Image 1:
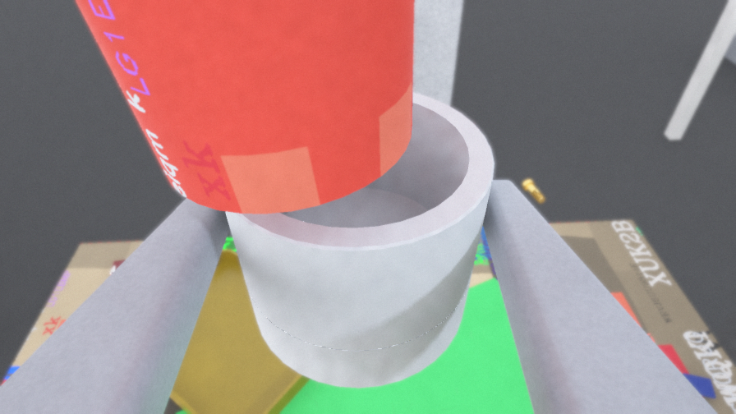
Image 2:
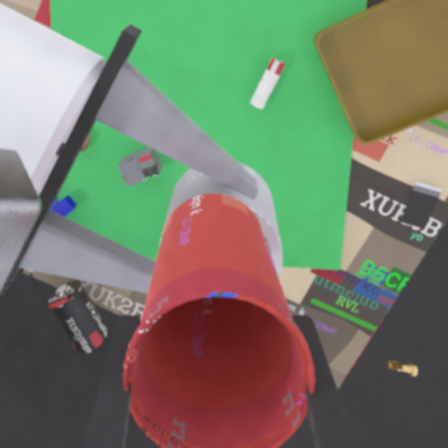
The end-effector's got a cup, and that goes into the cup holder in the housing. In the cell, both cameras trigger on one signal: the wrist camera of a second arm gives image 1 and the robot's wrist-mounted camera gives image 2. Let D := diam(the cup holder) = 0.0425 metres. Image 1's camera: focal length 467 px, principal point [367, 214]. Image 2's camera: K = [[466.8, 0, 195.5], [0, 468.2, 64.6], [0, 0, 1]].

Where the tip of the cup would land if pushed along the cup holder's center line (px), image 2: [213, 229]
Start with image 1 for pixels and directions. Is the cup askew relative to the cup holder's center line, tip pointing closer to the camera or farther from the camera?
Closer
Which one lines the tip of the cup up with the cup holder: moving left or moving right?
Right
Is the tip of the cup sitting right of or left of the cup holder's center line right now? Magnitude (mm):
Left, 11 mm
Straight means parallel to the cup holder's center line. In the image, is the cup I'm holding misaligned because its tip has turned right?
Yes
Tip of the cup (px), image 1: [289, 132]
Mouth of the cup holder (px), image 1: [355, 149]
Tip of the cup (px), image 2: [212, 241]
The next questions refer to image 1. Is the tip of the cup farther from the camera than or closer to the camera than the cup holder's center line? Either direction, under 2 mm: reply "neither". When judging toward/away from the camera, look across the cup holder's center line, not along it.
Closer
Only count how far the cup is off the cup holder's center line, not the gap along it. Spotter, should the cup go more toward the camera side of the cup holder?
No
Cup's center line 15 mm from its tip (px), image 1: [268, 40]
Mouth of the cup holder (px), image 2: [220, 258]
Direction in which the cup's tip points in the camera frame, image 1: [0.08, 0.75, 0.66]
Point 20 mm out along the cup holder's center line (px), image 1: [351, 44]
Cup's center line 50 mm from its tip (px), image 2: [216, 332]
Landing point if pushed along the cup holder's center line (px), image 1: [295, 177]
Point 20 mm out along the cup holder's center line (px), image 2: [219, 290]
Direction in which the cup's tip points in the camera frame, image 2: [0.02, -0.14, 0.99]
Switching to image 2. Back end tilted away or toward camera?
toward
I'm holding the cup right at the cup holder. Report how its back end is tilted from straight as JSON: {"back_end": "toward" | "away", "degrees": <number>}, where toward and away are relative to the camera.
{"back_end": "toward", "degrees": 3}
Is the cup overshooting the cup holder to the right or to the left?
left
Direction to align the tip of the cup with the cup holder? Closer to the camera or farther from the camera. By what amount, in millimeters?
Farther, 13 mm
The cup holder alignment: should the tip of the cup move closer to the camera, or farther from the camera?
Farther
